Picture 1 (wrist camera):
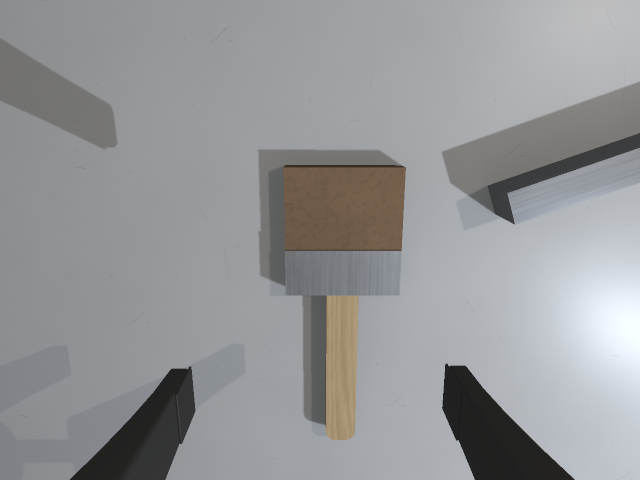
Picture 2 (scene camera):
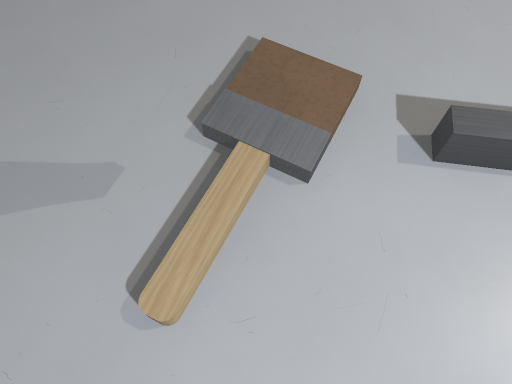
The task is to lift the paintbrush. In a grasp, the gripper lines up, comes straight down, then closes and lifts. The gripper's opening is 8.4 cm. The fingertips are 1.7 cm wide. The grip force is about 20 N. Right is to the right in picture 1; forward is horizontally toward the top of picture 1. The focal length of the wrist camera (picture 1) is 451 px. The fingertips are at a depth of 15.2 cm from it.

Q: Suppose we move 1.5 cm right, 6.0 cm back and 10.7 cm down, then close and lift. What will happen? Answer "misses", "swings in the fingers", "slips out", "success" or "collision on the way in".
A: success
